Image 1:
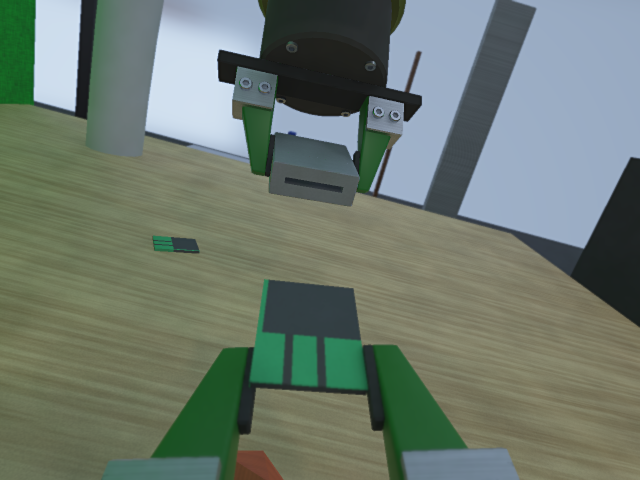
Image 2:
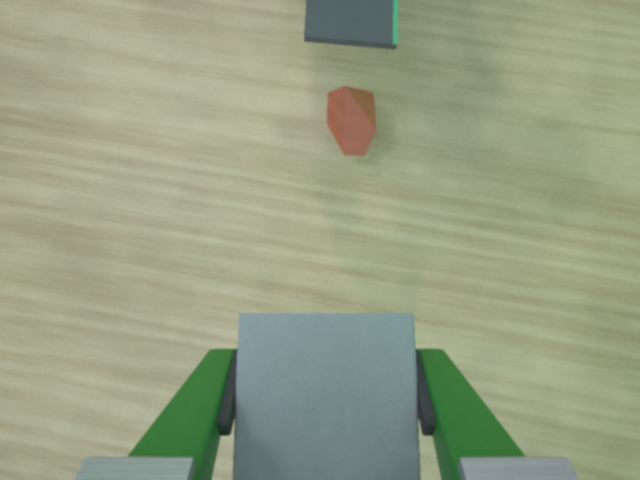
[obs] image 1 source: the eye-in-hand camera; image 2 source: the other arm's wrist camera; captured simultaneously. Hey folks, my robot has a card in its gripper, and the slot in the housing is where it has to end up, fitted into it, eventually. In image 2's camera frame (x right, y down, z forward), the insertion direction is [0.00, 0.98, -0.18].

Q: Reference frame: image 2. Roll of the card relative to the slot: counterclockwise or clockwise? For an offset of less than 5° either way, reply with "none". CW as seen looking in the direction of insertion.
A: none
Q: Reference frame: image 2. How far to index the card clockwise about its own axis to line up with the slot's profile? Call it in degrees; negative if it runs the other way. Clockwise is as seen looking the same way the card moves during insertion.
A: +4
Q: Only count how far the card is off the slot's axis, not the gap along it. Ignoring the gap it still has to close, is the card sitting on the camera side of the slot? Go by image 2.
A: No
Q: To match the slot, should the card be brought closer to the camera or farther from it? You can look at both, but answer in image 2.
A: Closer
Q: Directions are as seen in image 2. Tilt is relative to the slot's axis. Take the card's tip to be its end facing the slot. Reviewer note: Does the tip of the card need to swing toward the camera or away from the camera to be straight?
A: The tip needs to swing 3° away from the camera.
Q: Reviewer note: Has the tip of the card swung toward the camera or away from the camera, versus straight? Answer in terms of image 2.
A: The tip has swung 3° toward the camera.
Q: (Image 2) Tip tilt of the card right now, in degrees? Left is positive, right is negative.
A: +3°
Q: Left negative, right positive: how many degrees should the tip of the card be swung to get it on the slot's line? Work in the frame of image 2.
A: 3°
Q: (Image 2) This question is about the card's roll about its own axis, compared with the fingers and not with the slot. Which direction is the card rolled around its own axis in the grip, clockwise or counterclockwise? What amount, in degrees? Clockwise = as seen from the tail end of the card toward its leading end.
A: 8° clockwise
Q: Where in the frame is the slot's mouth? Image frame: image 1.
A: [314, 185]
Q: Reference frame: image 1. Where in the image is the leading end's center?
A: [308, 286]
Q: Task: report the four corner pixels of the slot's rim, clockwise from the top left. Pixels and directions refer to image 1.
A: [285, 177], [343, 187], [341, 192], [284, 183]
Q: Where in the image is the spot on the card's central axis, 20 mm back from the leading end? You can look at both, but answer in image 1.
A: [309, 343]
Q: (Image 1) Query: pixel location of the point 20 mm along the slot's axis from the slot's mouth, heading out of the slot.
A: [318, 206]
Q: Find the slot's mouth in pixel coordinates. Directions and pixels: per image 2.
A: [326, 313]
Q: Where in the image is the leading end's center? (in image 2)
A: [350, 43]
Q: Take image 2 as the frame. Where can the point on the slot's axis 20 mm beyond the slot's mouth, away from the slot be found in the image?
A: [326, 225]
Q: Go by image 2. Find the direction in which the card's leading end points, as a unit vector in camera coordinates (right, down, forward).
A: [-0.05, 0.97, -0.23]
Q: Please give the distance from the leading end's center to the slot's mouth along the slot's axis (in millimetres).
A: 68.3
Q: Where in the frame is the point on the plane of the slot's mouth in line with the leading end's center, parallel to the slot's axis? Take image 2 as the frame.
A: [353, 313]
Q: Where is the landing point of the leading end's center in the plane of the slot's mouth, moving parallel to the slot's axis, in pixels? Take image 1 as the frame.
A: [299, 184]
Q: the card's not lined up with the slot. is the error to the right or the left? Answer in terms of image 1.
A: to the left
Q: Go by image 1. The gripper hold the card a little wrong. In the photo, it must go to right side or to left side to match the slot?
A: Right side
